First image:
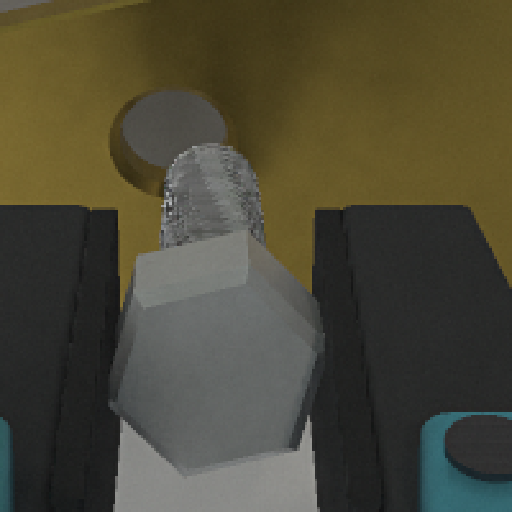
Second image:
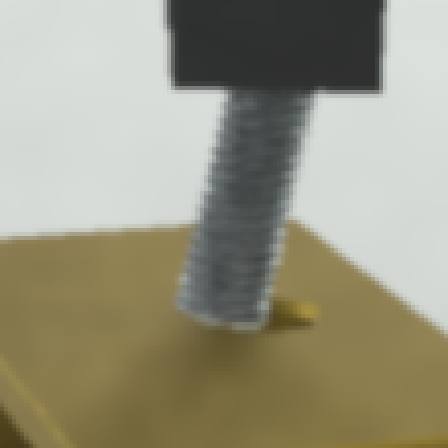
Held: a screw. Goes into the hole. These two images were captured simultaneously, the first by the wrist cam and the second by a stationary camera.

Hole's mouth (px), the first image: (173, 143)
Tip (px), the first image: (211, 187)
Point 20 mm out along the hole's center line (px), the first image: (166, 284)
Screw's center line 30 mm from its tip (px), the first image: (215, 337)
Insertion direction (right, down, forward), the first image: [0.00, -0.41, 0.91]
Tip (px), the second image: (219, 314)
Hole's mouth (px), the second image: (261, 315)
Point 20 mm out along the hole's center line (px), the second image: (260, 84)
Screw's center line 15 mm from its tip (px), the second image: (259, 144)
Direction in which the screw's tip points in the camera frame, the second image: [-0.24, 0.95, 0.18]
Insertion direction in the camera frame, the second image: [-0.02, 0.98, 0.21]
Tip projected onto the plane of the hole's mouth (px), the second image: (219, 326)
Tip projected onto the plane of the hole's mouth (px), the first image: (211, 181)
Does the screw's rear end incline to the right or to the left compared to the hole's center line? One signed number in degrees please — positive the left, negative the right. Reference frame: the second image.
-13
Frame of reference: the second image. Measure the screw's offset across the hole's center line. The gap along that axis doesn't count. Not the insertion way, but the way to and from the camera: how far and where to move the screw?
3.3 mm farther from the camera
